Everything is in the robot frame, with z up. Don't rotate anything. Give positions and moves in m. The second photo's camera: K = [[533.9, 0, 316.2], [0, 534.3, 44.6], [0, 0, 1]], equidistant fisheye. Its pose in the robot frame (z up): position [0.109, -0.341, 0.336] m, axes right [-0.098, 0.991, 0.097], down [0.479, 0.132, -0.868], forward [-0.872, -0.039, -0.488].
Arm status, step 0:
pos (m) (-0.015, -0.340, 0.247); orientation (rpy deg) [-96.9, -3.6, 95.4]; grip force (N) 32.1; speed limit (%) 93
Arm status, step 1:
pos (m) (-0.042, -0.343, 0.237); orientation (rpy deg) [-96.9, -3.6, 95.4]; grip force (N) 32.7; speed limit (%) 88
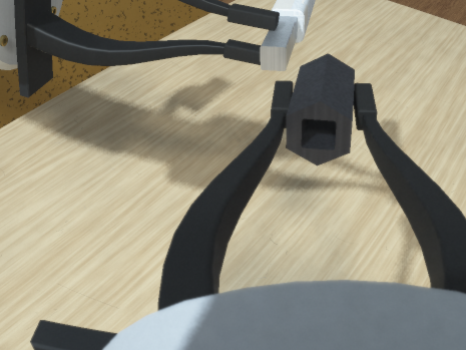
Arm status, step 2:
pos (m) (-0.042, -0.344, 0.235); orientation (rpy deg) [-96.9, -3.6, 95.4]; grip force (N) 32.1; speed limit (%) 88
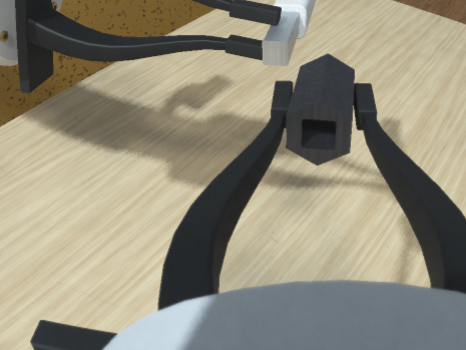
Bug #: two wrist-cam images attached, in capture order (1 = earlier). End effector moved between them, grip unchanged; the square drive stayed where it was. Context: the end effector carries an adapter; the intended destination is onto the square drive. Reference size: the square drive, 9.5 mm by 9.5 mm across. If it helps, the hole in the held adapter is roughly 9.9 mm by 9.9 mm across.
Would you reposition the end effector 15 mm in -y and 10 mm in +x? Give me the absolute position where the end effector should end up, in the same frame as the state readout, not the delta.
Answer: (-0.032, -0.359, 0.235)
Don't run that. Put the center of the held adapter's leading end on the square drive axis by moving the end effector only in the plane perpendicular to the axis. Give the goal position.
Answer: (-0.043, -0.364, 0.240)
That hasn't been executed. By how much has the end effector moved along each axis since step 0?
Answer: (-0.027, -0.004, -0.012)
